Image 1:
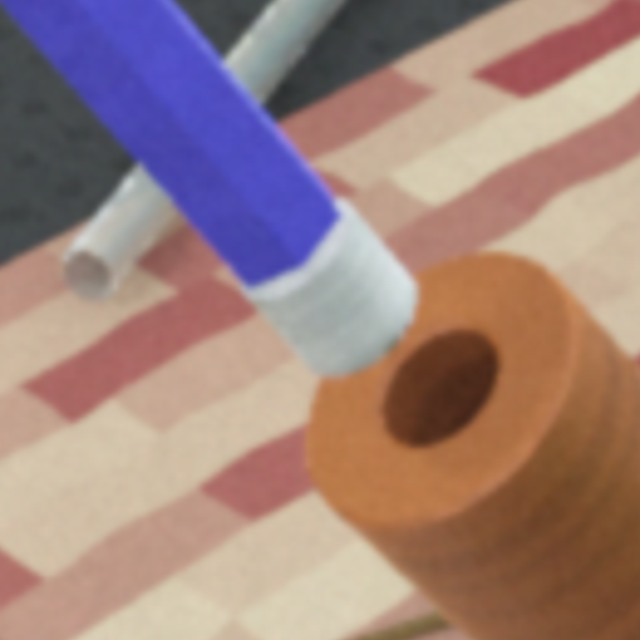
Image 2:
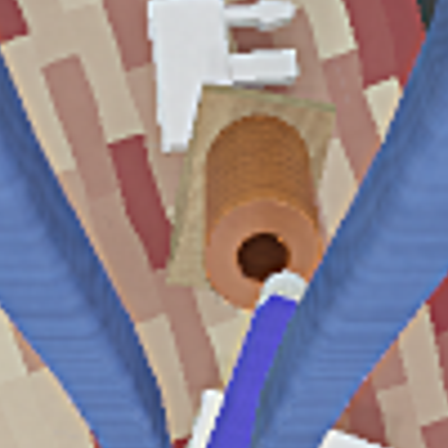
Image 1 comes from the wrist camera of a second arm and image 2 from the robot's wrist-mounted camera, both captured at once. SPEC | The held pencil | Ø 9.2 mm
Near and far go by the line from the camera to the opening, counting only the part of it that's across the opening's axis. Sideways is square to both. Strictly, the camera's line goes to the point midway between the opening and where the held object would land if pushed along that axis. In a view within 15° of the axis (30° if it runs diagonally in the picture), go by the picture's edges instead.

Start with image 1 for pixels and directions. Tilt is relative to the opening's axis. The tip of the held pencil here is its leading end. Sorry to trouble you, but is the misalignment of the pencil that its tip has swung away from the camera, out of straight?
No

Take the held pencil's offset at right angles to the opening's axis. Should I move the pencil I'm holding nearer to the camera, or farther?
I should move it farther.

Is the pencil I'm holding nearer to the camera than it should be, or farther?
It's nearer than it should be.
